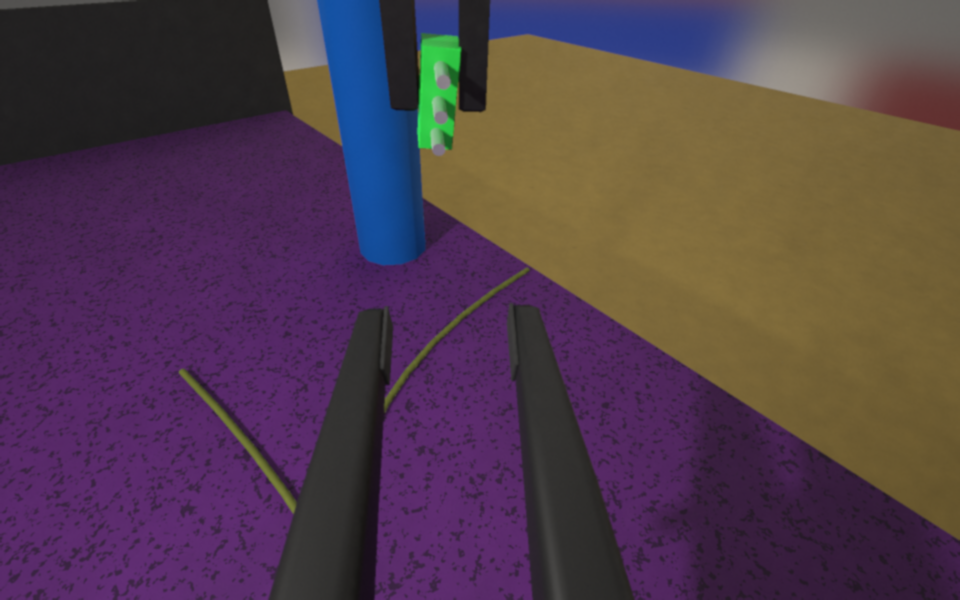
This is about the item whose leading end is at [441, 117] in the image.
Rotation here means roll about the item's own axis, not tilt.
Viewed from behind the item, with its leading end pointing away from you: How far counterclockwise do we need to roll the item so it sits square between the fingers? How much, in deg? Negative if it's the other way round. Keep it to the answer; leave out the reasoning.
-5
